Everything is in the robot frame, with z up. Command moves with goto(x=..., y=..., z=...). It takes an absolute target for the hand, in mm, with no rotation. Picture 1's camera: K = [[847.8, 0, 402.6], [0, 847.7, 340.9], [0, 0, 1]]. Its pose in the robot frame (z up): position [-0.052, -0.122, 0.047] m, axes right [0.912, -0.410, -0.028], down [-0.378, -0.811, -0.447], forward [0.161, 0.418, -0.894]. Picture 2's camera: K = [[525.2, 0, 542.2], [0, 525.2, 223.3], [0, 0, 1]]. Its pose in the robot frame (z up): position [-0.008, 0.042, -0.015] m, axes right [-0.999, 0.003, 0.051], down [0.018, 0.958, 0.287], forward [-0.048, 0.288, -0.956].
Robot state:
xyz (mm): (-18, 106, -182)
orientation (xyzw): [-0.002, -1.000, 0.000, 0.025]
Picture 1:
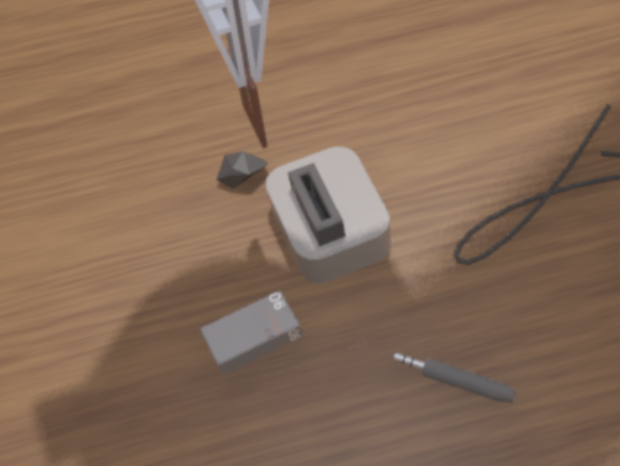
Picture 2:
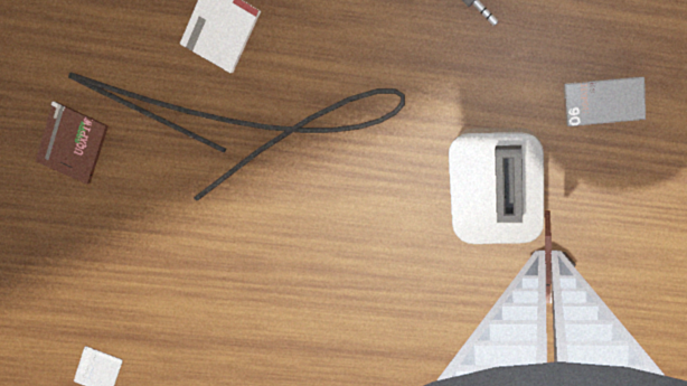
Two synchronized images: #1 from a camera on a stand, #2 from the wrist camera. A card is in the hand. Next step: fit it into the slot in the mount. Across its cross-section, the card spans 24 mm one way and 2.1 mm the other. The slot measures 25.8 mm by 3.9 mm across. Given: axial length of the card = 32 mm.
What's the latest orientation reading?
[-0.002, -1.000, 0.000, 0.025]
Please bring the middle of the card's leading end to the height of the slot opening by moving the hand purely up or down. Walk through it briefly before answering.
Now at (-18, 106, -182)
Move by (0, 0, -38)
x: -18 + 0 = -18
y: 106 + 0 = 106
z: -182 - 38 = -220
=> goto(x=-18, y=106, z=-220)
